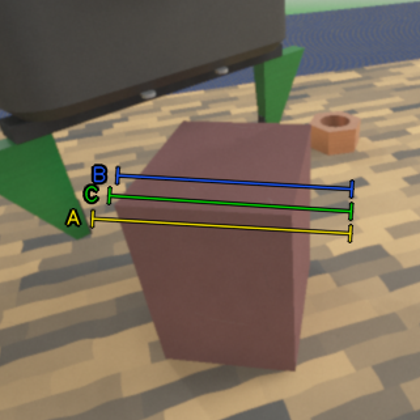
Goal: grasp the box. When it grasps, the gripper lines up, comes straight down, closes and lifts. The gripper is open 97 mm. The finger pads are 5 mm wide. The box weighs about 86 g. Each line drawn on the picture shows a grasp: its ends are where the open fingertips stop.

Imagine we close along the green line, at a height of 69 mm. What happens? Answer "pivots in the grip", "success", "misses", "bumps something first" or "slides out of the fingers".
success
